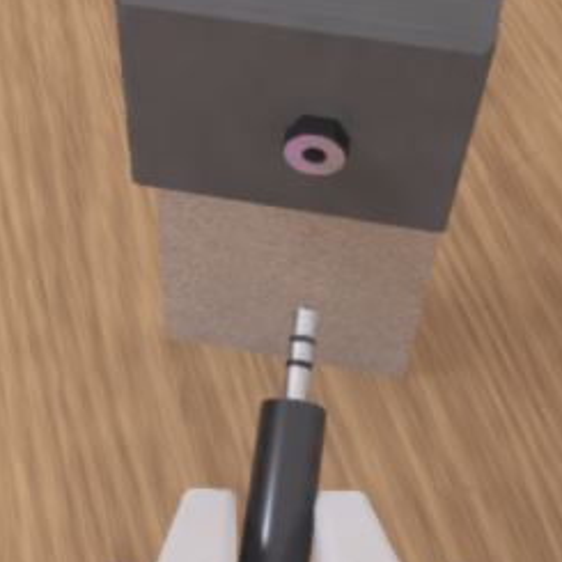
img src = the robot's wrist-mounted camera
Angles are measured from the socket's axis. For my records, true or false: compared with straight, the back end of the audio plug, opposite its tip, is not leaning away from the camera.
False
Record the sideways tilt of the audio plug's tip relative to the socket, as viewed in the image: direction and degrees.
Left, 2.9°
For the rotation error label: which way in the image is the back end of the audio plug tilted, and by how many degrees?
Right, 2.9°
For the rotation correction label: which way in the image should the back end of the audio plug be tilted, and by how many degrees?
Left, 2.9°
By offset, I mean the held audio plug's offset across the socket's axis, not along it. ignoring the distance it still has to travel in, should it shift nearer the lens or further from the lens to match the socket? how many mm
nearer the lens, 1 mm
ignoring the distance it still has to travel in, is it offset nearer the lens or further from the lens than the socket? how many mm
further from the lens, 1 mm
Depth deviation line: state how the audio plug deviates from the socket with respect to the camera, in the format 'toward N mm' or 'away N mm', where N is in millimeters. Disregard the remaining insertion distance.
away 1 mm
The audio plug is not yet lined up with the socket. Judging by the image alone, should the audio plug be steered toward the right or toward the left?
Toward the left
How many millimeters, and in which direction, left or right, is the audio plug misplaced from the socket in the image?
3 mm, right
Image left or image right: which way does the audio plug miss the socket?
Image right
